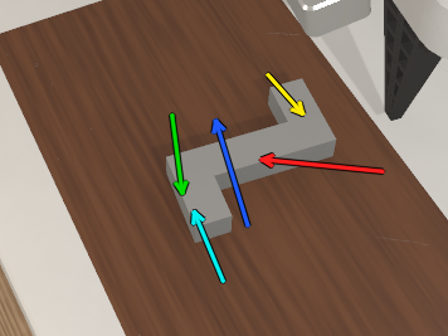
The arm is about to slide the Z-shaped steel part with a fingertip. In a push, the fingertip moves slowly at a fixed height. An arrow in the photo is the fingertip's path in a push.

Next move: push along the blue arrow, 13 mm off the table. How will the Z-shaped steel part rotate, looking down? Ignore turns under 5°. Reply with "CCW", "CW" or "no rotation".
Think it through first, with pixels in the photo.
The push goes from [247, 225] to [215, 121].
In the photo, it goes mostly up.
The center of mass is at [251, 156].
The push's line passes left of the center of mass.
Pushing up, left of the center of mass, turns it clockwise.
Answer: CW
